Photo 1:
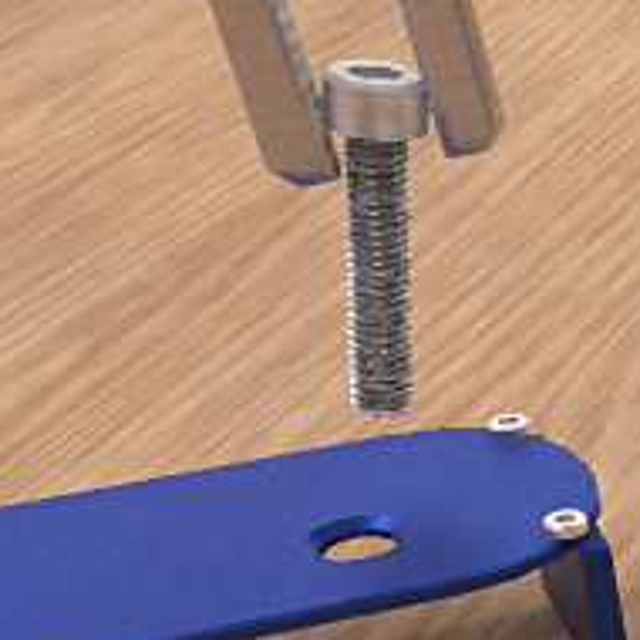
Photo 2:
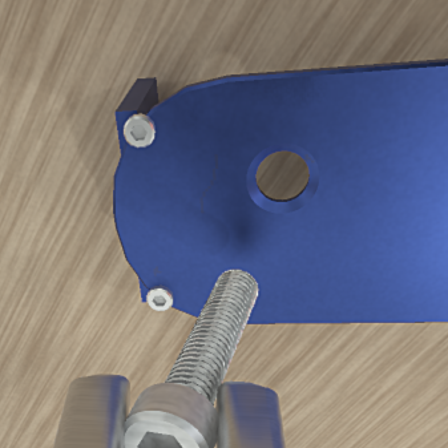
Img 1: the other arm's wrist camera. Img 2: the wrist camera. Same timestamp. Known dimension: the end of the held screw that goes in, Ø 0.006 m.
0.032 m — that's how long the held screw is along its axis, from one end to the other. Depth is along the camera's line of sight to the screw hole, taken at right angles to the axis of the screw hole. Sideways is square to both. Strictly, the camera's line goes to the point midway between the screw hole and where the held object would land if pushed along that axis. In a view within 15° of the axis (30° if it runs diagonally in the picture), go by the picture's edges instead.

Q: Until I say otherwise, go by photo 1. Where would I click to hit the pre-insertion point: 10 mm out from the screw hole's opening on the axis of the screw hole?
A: (333, 440)
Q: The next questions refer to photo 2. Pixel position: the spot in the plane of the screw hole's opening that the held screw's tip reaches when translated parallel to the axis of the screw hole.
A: (240, 260)
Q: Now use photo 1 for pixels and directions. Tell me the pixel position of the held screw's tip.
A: (381, 405)
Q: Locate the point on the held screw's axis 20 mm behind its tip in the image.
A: (377, 205)
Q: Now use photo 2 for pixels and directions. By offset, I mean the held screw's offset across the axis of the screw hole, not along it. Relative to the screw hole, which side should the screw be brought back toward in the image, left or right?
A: Right
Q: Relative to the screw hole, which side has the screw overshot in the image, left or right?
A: Left
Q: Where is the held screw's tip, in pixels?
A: (237, 287)
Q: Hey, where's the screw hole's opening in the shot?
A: (282, 179)
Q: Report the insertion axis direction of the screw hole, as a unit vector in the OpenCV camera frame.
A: [0.13, -0.60, 0.79]
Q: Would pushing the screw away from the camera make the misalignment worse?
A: Yes
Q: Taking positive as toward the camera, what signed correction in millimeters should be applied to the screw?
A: +12.1 mm
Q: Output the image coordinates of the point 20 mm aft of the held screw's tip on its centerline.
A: (197, 375)
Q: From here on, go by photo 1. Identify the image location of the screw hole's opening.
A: (356, 537)
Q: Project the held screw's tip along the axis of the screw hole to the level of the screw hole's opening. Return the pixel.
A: (398, 477)
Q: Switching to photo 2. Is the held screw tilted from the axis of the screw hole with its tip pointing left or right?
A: right
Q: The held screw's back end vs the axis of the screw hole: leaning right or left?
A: left
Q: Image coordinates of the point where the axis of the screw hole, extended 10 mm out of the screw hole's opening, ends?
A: (283, 210)
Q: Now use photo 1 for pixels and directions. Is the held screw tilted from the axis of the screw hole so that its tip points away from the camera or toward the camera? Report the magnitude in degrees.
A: 0°
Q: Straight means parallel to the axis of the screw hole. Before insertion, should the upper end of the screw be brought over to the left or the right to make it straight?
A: left
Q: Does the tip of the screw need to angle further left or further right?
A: Further right
